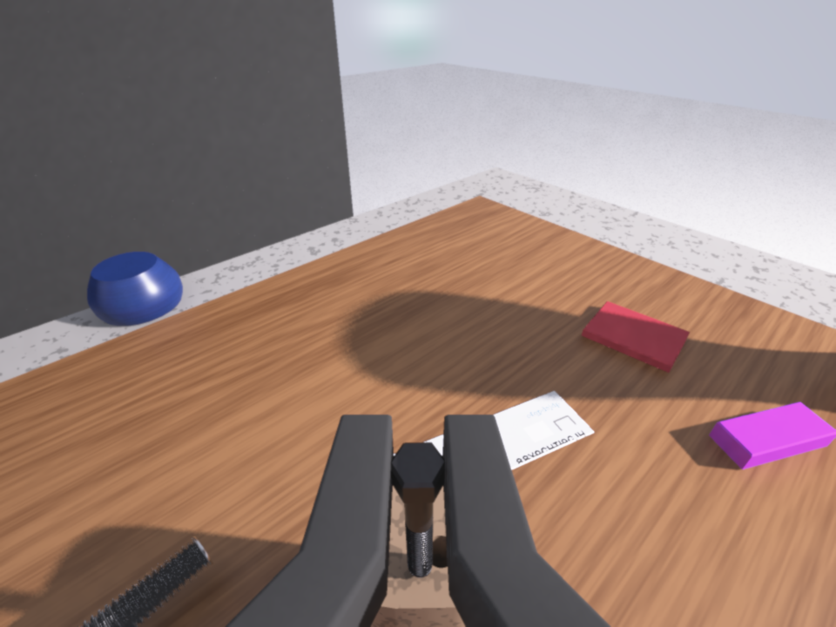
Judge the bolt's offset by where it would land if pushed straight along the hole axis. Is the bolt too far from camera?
No
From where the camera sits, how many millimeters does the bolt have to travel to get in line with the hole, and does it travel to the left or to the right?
4.0 mm, to the right
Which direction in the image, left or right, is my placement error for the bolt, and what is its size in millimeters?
Left, 4.0 mm
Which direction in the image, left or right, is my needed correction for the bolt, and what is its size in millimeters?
Right, 4.0 mm
